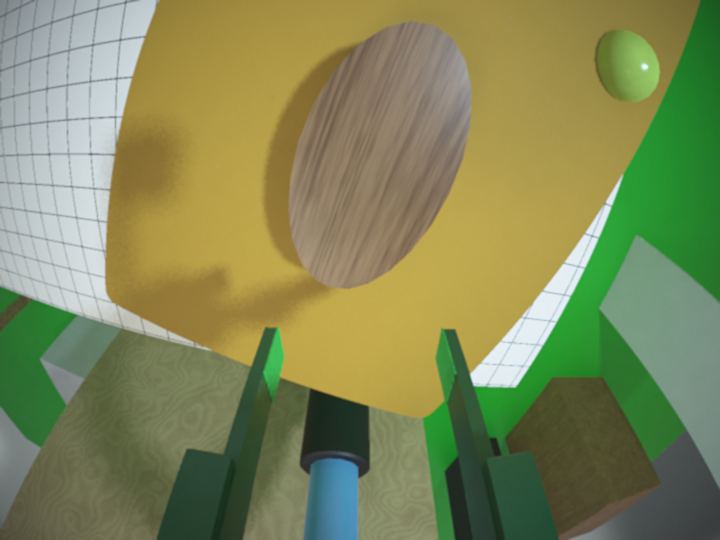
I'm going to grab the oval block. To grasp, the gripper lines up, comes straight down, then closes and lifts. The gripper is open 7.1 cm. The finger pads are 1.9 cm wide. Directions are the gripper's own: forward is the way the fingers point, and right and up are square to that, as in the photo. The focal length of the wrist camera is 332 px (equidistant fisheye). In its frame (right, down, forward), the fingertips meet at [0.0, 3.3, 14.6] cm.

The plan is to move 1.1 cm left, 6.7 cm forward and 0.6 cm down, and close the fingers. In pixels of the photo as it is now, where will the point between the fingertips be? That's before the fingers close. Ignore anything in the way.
[343, 277]

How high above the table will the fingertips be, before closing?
3.5 cm

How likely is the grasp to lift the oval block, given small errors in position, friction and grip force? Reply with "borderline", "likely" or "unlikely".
unlikely

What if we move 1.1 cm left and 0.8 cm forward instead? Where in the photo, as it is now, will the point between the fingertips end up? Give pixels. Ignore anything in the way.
[337, 332]

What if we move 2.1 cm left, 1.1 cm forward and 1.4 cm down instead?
[317, 349]
